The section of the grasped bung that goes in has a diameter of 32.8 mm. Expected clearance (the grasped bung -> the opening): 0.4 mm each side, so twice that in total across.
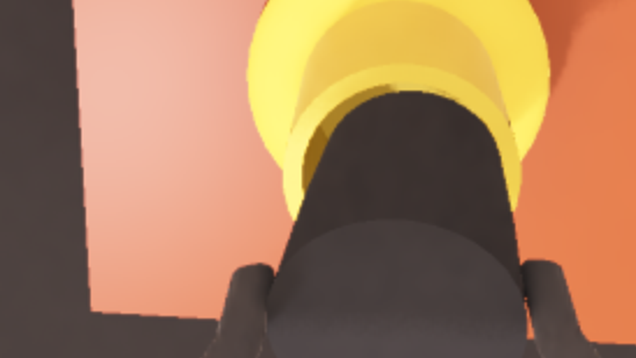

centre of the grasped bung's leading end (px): [412, 171]
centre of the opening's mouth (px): [402, 179]
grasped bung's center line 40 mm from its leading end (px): [396, 327]
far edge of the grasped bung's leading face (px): [416, 244]
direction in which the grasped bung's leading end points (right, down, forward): [0.06, -0.57, 0.82]
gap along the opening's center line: 2.5 mm
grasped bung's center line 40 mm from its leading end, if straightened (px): [419, 290]
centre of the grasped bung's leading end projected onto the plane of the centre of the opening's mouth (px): [412, 165]
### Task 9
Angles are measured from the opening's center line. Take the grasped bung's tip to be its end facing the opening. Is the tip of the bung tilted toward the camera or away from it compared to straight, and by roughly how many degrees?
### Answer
Toward the camera, 8°
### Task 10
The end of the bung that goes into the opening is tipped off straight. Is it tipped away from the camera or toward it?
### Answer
toward
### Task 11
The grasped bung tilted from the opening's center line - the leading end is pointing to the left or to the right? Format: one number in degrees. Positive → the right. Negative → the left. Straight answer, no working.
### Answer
5
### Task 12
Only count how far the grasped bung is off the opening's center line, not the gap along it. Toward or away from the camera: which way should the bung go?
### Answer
Away from the camera
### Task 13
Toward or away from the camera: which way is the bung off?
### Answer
Toward the camera
